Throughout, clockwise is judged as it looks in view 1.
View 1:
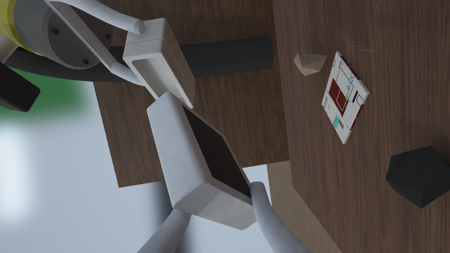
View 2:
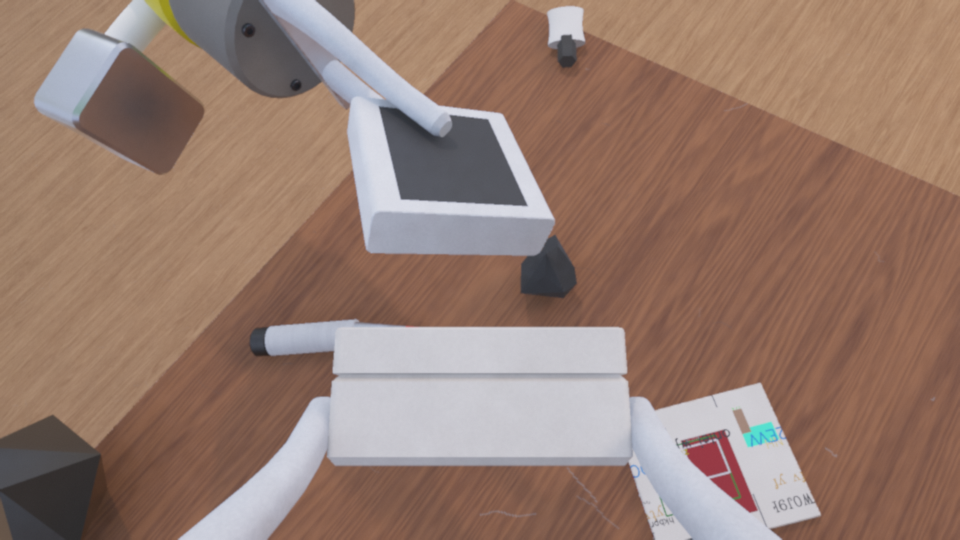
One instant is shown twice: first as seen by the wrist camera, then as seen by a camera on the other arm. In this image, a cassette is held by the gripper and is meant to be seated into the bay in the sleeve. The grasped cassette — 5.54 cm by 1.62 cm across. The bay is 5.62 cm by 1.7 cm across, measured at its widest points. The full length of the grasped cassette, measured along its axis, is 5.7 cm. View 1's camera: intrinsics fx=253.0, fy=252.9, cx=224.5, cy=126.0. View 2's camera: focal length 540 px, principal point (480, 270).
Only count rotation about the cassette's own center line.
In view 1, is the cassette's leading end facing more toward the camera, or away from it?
away
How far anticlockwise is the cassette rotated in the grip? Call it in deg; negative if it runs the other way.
34
